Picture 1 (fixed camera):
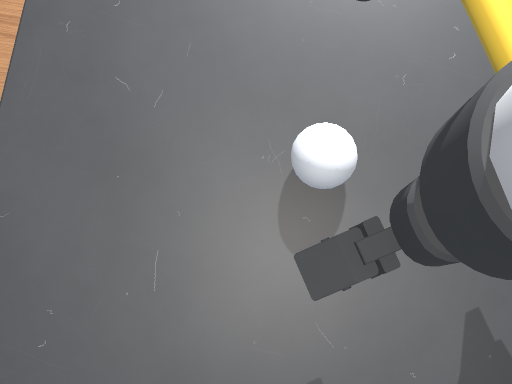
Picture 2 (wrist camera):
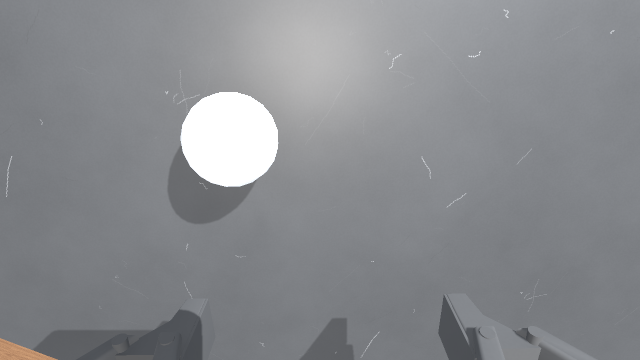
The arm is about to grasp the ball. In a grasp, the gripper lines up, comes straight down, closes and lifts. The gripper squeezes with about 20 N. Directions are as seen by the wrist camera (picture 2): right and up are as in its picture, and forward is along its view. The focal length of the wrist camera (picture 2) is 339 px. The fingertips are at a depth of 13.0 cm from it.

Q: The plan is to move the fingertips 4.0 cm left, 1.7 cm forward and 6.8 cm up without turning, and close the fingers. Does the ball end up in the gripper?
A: Yes

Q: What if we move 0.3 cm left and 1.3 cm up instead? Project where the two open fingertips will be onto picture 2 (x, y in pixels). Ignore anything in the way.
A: (204, 283) and (432, 278)

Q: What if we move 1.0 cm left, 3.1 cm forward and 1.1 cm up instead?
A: (211, 269) and (395, 265)

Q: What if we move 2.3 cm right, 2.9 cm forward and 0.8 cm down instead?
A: (279, 310) and (467, 307)

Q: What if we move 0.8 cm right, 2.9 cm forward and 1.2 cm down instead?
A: (248, 318) and (435, 314)
